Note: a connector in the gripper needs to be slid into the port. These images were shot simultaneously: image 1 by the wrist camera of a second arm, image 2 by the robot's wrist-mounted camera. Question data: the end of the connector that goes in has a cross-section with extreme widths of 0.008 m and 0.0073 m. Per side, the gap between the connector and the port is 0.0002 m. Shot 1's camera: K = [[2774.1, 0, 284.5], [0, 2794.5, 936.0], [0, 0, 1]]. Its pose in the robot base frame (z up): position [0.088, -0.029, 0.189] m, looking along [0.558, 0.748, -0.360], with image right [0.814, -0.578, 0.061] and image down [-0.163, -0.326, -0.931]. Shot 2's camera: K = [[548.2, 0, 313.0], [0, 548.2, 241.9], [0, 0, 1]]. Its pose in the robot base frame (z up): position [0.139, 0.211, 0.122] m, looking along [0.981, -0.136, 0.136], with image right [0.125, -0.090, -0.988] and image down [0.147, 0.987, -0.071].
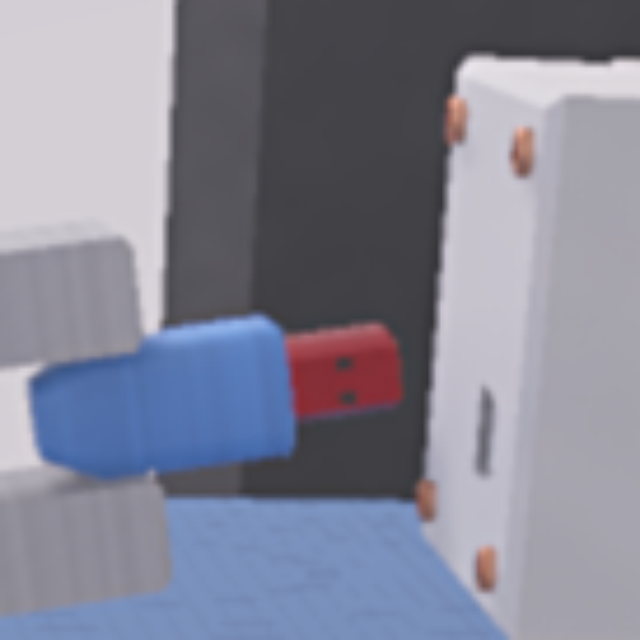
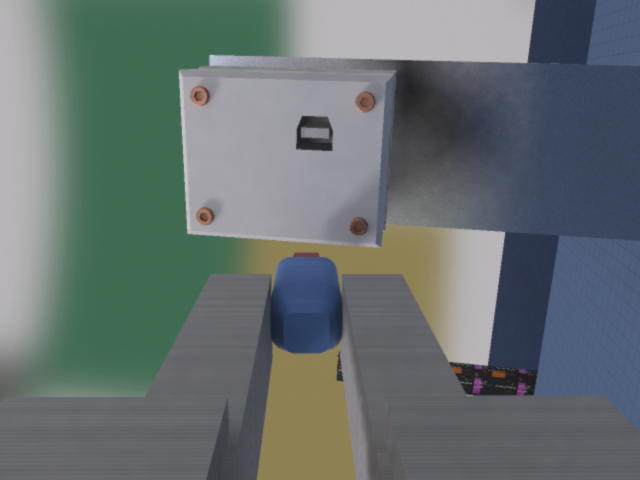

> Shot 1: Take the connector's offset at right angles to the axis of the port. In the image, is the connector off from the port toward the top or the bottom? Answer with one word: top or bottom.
top

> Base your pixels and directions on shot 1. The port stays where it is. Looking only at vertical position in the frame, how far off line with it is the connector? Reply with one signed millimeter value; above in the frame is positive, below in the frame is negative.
+6.2 mm

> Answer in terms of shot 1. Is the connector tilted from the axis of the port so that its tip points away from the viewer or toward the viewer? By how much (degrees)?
2° away

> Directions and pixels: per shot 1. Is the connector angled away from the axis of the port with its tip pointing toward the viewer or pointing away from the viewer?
Away

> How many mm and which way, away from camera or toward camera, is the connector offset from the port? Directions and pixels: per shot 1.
30.4 mm away from the camera.

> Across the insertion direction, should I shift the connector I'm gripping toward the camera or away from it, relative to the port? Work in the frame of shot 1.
I should shift it toward the camera.

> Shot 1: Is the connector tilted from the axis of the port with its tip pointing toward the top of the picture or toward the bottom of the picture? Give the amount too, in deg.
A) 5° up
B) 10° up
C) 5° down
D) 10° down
B

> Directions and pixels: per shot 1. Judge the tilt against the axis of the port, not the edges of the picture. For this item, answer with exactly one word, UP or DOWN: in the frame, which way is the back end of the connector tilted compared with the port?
DOWN
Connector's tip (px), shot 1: (391, 367)
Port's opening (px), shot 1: (486, 435)
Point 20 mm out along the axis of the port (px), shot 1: (276, 428)
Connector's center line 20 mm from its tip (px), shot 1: (203, 395)
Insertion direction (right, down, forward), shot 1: [0.99, 0.00, 0.16]
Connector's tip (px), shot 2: (306, 266)
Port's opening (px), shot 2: (314, 133)
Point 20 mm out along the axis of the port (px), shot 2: (298, 147)
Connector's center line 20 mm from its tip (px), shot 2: (306, 296)
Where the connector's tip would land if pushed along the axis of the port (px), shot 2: (308, 261)
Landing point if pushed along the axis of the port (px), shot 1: (423, 368)

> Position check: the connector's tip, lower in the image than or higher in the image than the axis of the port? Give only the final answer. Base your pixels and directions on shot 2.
Lower

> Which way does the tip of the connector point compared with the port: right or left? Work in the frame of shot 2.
Left

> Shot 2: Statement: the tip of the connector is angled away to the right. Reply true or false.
false
